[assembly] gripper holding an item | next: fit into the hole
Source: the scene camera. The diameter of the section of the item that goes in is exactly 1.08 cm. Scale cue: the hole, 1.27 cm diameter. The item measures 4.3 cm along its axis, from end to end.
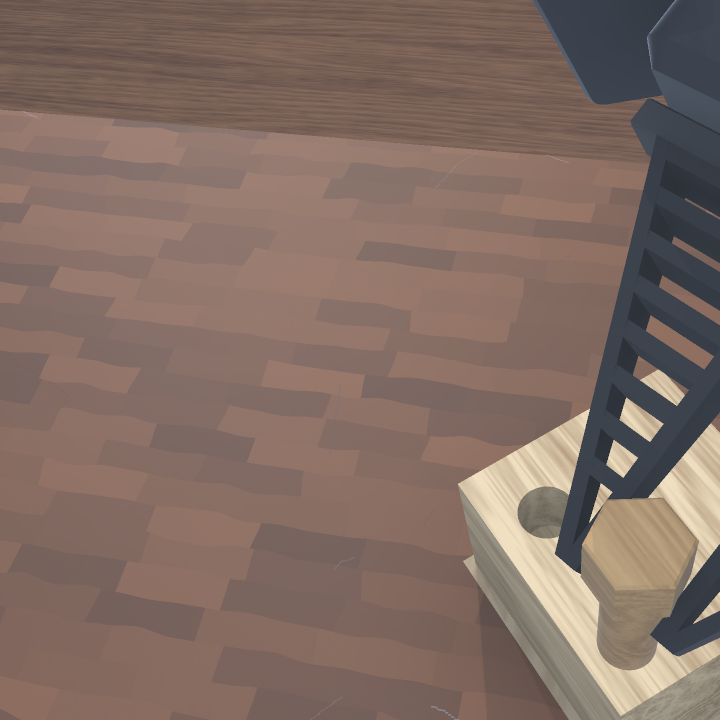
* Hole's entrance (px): [546, 512]
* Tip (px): [626, 641]
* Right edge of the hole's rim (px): [576, 511]
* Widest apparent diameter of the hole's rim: 59 px
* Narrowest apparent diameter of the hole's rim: 52 px
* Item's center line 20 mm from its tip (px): [632, 599]
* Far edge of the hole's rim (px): [546, 486]
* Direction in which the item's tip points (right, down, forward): [0.15, 0.56, 0.81]
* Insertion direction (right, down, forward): [0.18, 0.58, 0.79]
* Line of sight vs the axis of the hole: 28°
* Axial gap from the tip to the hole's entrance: 17.9 mm
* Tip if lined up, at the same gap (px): [542, 470]
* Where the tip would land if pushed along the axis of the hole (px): [625, 676]

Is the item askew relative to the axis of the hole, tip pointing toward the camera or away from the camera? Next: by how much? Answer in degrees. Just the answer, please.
Away, 1°

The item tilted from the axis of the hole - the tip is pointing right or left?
Left

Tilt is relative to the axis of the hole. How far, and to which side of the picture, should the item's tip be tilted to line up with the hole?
2° to the right

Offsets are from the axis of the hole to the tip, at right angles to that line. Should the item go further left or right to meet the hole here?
left

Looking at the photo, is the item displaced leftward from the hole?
No

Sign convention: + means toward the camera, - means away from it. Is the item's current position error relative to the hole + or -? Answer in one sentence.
The error is +.

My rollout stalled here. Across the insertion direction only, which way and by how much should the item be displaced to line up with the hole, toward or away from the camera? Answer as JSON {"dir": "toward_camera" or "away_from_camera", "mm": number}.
{"dir": "away_from_camera", "mm": 36.4}
